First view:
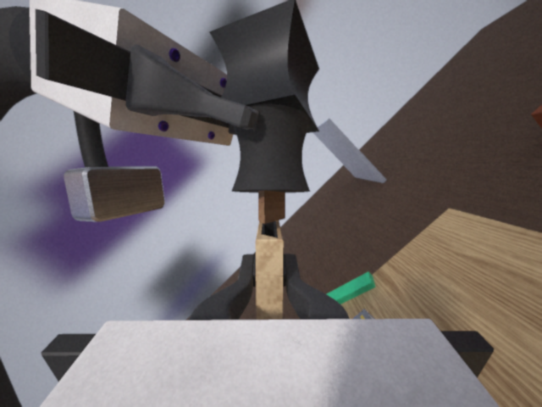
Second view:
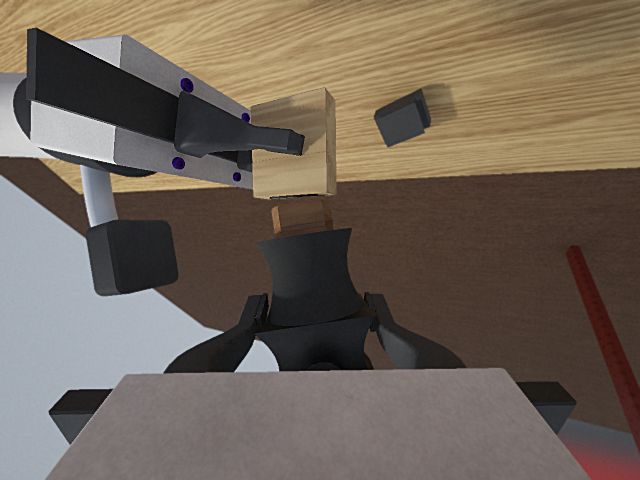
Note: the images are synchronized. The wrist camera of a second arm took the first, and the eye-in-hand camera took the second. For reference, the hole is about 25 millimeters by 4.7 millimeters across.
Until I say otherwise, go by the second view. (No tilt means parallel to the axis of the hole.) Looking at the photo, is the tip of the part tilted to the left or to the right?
To the left.
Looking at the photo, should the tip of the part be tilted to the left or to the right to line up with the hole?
To the right.
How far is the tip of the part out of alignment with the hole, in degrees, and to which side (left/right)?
7 degrees, left
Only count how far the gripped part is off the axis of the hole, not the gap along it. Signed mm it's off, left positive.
-2.1 mm
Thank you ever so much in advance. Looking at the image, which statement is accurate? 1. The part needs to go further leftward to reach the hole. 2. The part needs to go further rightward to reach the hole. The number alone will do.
1
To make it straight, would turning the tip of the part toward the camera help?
Yes
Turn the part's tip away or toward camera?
toward
